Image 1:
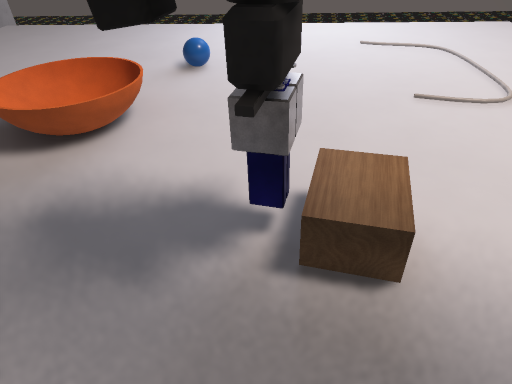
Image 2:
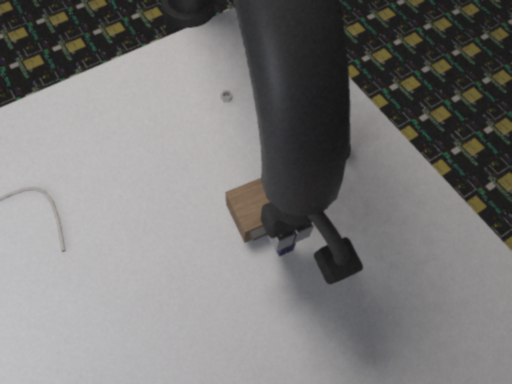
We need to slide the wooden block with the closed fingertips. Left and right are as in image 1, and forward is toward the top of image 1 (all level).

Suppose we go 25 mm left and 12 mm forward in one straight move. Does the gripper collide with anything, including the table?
No.
